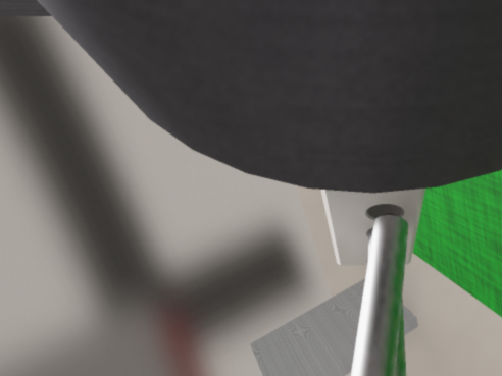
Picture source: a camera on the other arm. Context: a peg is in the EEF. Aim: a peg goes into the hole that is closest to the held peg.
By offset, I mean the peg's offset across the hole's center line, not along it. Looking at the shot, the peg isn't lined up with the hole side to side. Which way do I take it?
Left
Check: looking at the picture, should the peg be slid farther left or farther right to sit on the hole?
Farther left
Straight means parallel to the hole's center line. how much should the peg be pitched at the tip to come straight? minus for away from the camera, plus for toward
+5°
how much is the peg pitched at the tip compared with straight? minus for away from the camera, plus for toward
-5°
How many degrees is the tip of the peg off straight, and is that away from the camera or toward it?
5°, away from the camera
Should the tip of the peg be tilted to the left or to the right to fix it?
The tip should be tilted to the left.
